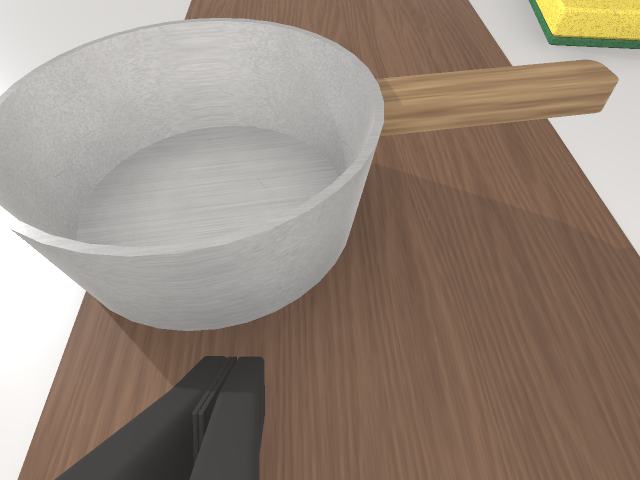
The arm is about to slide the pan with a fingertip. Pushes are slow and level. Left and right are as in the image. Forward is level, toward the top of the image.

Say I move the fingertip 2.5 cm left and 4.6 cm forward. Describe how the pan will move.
It slides, and turns clockwise by about 10° (seen from above).

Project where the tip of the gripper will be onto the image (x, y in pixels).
(187, 276)

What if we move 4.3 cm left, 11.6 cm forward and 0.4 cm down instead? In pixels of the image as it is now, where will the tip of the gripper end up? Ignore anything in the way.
(180, 169)

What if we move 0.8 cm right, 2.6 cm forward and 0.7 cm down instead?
(264, 328)

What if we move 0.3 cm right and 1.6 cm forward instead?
(247, 344)
